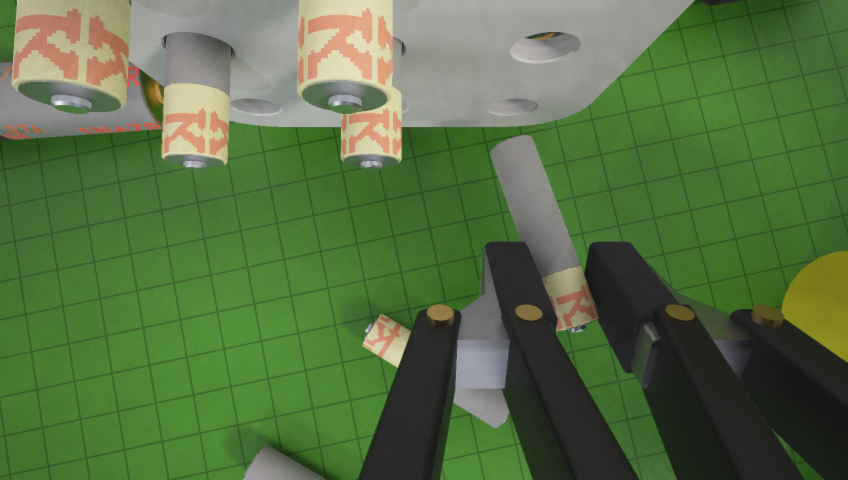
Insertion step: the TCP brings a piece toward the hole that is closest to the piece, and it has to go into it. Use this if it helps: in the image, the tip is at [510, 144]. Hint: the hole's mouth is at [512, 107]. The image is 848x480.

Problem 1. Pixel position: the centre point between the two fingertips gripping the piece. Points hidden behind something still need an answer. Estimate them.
[554, 267]
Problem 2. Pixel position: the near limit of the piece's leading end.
[509, 137]
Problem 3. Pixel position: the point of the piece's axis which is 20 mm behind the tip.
[539, 223]
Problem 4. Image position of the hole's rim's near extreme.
[512, 99]
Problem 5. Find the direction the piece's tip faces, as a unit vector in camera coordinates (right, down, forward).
[-0.29, -0.94, 0.20]
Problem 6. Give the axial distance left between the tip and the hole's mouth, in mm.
9.2
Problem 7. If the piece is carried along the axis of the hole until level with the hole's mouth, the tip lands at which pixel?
[509, 107]
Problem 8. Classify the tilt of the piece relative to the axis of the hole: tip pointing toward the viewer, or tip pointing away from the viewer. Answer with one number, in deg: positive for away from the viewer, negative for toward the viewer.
4.2
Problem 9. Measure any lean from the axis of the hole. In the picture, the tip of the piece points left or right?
left
